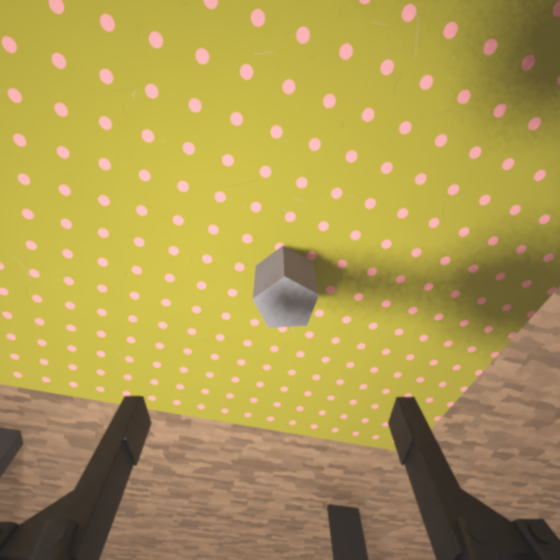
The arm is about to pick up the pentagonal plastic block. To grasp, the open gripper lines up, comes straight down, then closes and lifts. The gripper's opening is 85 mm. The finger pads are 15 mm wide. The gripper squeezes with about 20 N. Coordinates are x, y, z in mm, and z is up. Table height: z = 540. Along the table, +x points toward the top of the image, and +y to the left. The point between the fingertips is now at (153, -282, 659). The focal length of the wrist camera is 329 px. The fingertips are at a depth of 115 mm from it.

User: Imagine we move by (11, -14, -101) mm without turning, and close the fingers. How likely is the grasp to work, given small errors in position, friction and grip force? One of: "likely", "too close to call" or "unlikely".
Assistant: unlikely

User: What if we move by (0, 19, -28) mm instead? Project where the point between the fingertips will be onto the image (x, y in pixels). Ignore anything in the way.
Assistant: (225, 353)

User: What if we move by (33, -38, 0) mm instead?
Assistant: (398, 337)

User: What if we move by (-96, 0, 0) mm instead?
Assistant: (273, 529)

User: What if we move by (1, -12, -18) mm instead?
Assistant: (301, 368)
